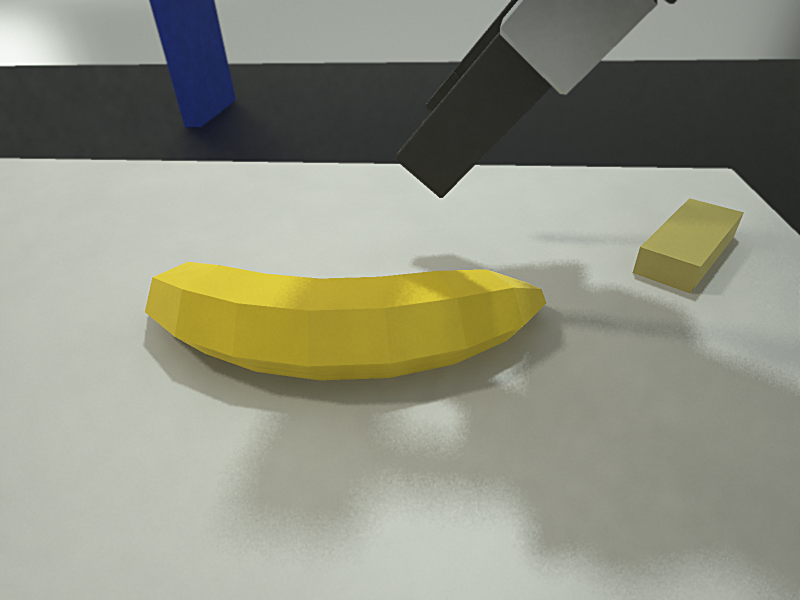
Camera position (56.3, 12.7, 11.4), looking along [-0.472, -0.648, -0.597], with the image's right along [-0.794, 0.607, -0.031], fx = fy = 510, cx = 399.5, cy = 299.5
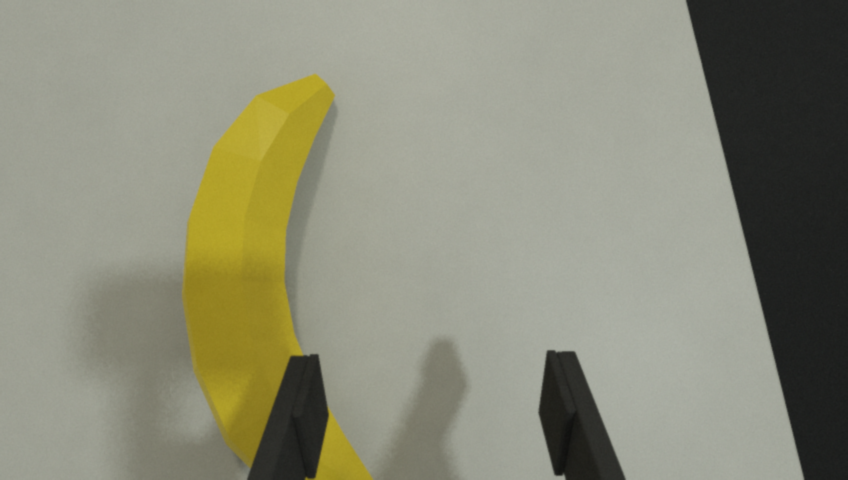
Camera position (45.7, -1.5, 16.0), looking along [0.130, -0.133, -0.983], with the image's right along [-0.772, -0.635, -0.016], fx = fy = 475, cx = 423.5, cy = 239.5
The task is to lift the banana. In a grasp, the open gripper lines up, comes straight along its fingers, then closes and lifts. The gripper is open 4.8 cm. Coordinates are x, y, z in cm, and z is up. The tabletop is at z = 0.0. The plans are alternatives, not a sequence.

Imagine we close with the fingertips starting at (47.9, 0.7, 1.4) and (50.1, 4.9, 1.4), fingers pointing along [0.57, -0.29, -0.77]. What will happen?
It's held firmly, and lifts cleanly.

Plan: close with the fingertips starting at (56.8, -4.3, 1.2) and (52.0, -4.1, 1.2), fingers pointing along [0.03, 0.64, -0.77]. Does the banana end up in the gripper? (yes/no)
no

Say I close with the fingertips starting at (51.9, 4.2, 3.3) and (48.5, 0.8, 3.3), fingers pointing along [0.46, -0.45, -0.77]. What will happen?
It slips out as the fingers close.

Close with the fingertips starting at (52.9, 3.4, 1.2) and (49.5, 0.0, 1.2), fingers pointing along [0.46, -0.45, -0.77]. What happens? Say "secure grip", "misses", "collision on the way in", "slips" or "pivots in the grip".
secure grip

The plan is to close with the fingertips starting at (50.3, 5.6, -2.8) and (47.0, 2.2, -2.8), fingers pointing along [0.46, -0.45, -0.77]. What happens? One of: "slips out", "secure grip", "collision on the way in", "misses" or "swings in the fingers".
collision on the way in
